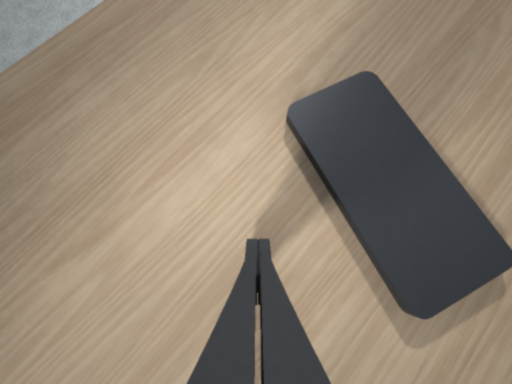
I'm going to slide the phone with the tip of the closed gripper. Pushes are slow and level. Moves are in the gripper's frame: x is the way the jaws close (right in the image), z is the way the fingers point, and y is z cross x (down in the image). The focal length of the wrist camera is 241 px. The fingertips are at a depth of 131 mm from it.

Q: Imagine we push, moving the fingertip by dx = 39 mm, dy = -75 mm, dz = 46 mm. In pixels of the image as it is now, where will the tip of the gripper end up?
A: (319, 109)

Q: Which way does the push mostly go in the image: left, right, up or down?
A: up

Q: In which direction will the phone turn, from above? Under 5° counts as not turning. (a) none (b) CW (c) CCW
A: b
